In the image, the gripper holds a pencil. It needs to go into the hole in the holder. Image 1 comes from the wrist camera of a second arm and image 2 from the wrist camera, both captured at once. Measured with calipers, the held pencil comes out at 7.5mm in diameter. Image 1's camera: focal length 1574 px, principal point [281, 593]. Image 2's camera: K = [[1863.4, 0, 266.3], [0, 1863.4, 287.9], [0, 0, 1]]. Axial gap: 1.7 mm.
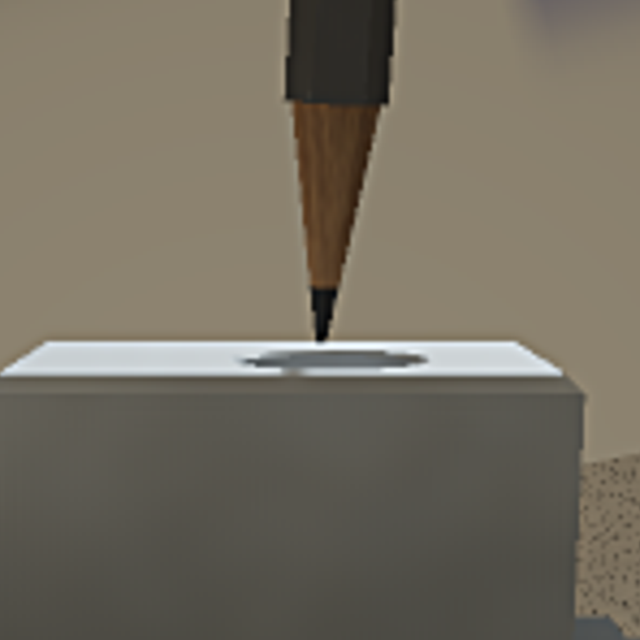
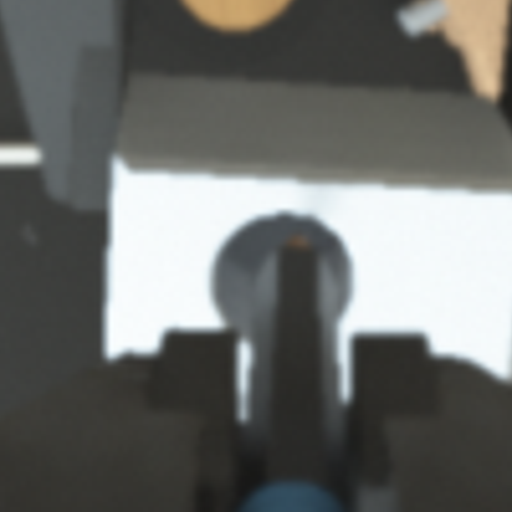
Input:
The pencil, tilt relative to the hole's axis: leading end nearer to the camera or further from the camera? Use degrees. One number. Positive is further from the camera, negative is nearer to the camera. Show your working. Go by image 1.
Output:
If it were straight, the pencil would be seen about 85° from end-on
It's seen about 80° from end-on
Its rear end leans 85 - 80 = 5° nearer to the camera, so its leading end points further from the camera
=> +5

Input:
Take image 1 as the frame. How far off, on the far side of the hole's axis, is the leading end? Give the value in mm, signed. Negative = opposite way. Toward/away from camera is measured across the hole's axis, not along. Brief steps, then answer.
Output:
Image 1: leading end at [320, 343], hole at [329, 359]
Image 2: leading end at [296, 237], hole at [284, 281]
Let g be the gap along the axis, d the offset away from image 1's camera, and s the offset to the right in image 1
s ≈ -0.6 mm
In image 1 it looks 1.1 mm out along the axis: 0.99 g + 0.1 d = 1.1
In image 2 it looks -4.3 mm out along the axis: 0.35 g + 0.92 d - 0.19 s = -4.3
Solving: g = 1.7 mm, d = -5.4 mm
=> -5.4

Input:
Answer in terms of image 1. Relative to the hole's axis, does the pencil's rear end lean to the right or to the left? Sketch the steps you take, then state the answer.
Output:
Leading end at [320, 343]
20 mm back along its center line: [339, 62]
If it were straight, that would be at [322, 62]
The difference has a component of 16.4 px to the right
At about 14.06 px/mm, that's 16.4 / 14.06 = 1.2 mm
Its rear end leans asin(1.2 / 20) = 3° that way, so its leading end points to the left
=> Right

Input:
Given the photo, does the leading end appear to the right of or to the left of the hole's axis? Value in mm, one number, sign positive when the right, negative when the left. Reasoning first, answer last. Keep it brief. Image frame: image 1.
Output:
Leading end at [320, 343], hole at [329, 359]
Gap along the axis ≈ 1.7 mm
Pushed straight in, it lands at [320, 366]
Its miss has a component of 8.4 px to the left
Scale that way ≈ 13.03 px/mm
Offset = 8.4 / 13.03 = 0.6 mm
=> -0.6
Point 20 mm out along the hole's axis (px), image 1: [331, 91]
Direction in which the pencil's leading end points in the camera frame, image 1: [-0.06, 0.94, 0.33]
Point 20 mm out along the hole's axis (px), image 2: [292, 355]
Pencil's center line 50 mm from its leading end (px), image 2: [294, 391]
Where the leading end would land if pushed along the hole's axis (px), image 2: [295, 231]

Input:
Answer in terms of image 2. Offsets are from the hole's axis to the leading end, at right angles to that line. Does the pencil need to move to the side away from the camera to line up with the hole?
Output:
Yes
